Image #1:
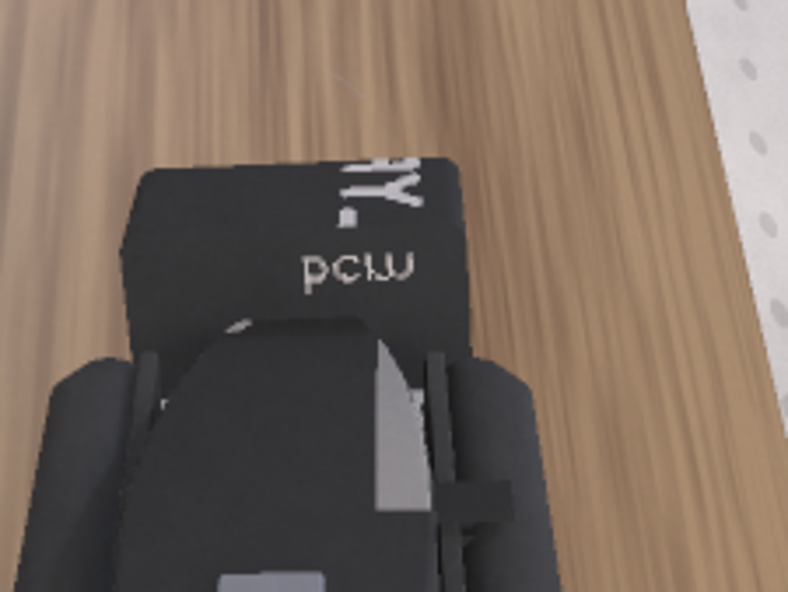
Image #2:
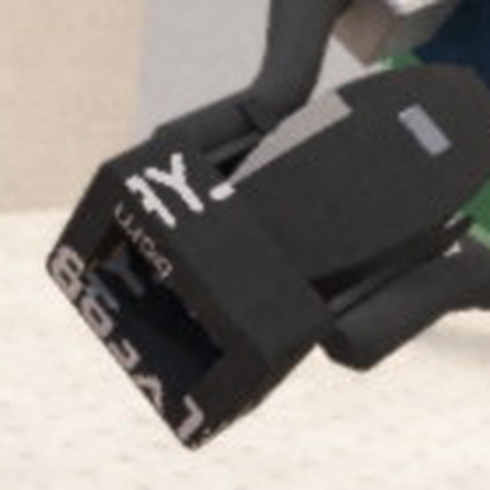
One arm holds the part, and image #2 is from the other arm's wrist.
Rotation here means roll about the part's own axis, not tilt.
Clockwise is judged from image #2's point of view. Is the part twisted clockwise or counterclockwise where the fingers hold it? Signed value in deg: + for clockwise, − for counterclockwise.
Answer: 4
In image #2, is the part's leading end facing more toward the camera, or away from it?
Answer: toward
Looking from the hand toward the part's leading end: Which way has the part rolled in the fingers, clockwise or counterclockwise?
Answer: counterclockwise
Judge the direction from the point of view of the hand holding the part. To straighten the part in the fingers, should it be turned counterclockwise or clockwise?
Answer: clockwise
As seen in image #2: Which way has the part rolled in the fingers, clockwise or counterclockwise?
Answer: clockwise
